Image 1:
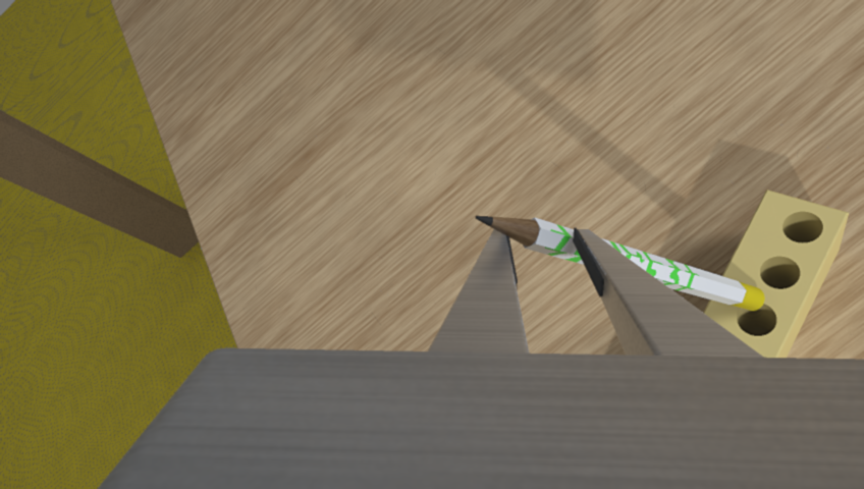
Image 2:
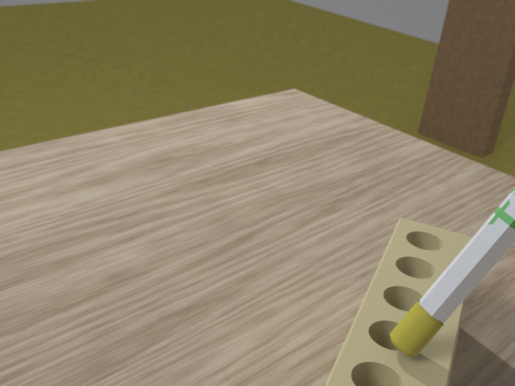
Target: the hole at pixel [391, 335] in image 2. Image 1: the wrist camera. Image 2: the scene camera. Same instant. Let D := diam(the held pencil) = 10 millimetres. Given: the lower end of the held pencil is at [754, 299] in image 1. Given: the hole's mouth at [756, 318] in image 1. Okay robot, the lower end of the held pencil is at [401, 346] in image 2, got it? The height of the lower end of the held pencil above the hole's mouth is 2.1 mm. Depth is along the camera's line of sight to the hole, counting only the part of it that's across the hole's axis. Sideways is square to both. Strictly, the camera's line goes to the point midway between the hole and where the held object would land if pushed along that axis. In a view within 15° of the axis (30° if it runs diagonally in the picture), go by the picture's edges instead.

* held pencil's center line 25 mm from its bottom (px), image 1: [718, 288]
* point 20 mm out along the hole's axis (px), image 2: [405, 282]
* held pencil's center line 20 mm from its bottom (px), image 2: [443, 297]
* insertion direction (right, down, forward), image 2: [-0.11, 0.89, 0.45]
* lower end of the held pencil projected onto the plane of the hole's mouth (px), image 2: [399, 352]
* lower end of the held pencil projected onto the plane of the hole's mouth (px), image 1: [754, 300]
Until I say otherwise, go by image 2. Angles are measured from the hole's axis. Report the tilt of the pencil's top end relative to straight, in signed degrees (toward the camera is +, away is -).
-18°
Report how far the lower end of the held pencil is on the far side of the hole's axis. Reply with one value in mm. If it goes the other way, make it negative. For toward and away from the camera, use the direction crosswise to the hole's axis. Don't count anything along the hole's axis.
-7.1
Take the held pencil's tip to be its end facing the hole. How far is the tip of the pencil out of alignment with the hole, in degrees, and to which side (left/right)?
24 degrees, left
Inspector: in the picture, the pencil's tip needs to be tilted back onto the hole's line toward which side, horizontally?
Right
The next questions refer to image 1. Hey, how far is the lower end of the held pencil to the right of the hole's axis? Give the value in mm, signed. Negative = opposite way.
-0.5
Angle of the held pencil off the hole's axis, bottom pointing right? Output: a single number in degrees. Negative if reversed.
29
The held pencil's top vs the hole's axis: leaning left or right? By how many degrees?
29 degrees left
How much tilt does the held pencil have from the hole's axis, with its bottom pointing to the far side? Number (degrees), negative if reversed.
7
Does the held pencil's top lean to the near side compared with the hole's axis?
yes
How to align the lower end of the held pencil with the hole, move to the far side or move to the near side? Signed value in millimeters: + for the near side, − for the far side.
7.9
